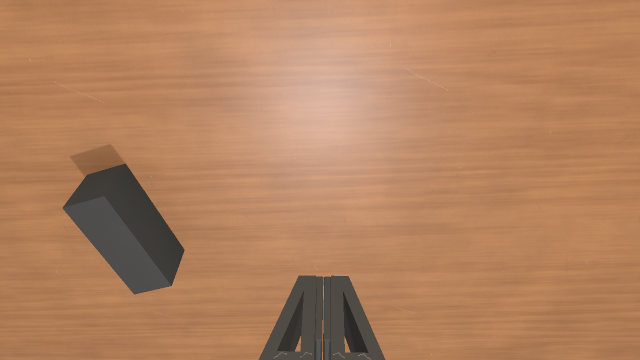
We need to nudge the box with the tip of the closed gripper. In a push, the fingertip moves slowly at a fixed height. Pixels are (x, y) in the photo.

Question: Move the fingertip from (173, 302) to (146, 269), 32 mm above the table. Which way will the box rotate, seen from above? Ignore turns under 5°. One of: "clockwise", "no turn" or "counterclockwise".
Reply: no turn
